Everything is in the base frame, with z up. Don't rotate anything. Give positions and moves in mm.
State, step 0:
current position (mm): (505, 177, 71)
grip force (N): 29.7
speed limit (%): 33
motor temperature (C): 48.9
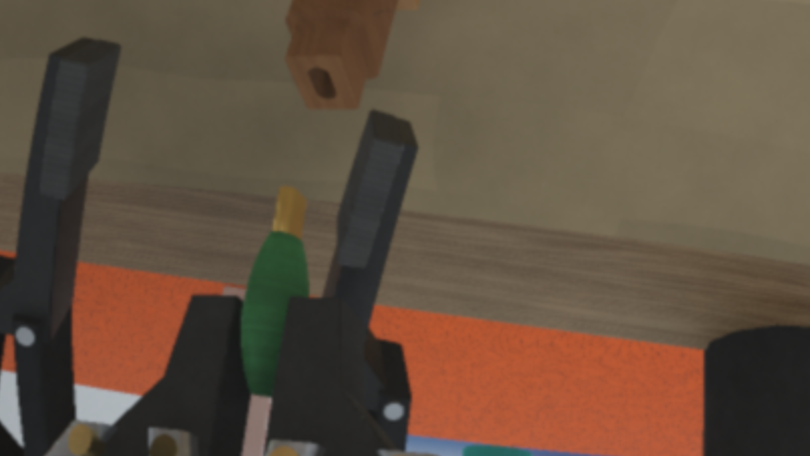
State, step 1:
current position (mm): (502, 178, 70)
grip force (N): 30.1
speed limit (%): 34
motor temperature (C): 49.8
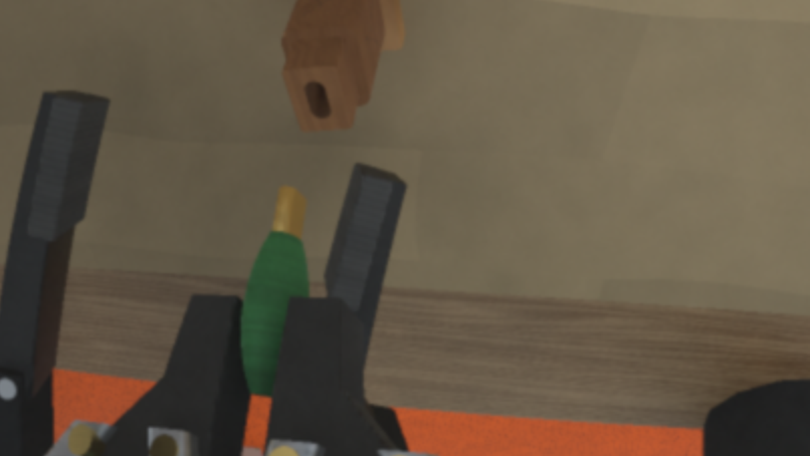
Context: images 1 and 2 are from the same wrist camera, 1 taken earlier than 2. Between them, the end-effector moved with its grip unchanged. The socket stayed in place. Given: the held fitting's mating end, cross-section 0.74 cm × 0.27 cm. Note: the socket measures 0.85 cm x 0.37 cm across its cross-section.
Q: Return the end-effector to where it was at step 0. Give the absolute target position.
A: (505, 177, 71)
